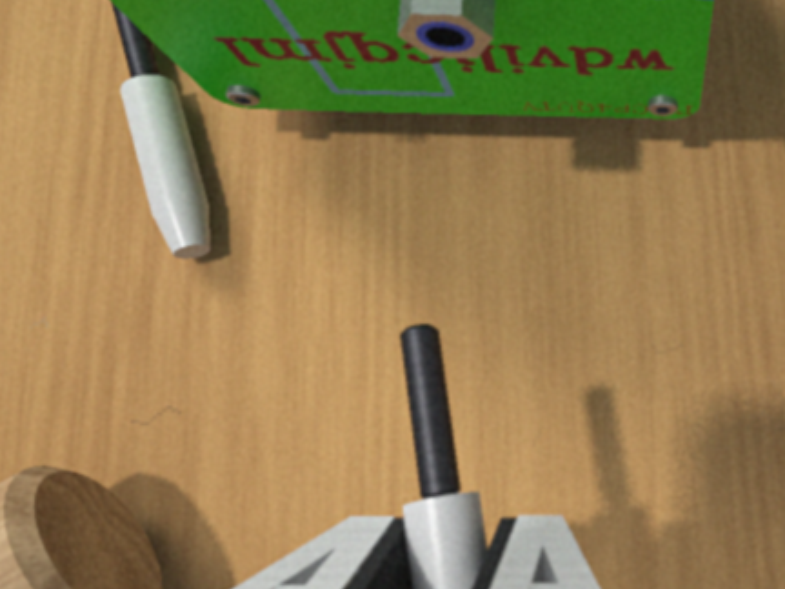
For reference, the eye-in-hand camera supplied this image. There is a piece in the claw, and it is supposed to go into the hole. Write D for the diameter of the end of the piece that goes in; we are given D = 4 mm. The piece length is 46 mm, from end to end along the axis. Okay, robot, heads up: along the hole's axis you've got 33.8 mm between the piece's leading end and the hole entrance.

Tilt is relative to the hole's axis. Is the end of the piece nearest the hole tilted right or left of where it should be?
left
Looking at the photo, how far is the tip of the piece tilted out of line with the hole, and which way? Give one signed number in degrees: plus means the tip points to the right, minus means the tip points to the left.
-11°
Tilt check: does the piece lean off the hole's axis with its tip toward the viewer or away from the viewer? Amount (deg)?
4° away
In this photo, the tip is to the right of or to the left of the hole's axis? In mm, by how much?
0.6 mm left
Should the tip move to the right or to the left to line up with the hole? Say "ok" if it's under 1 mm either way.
ok
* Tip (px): (418, 327)
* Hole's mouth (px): (445, 37)
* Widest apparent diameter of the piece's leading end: 28 px
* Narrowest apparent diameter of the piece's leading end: 7 px
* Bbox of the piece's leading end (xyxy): [405, 323, 432, 331]
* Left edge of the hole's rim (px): (424, 34)
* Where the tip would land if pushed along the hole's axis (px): (440, 36)
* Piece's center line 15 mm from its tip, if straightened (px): (408, 472)
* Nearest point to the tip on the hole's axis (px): (424, 327)
